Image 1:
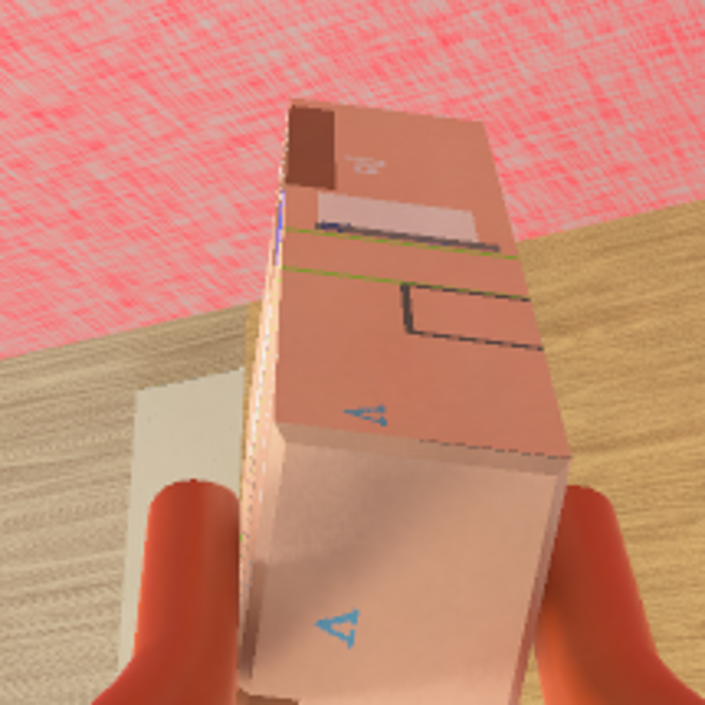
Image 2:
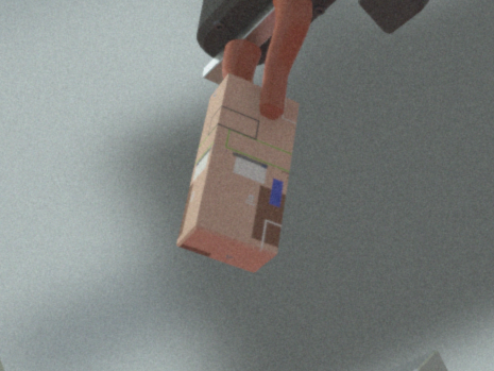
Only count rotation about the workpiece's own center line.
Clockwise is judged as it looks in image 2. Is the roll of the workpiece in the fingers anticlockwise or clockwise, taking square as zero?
Anticlockwise
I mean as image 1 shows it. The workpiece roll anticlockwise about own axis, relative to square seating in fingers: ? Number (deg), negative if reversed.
-6.0
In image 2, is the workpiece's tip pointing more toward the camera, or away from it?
Toward
